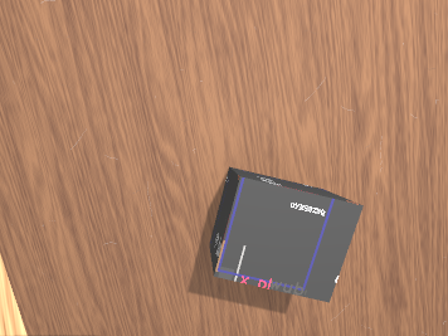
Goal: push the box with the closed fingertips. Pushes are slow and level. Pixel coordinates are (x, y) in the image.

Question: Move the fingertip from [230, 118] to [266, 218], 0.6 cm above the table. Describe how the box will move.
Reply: It slides, and turns counterclockwise by about 15° (seen from above).
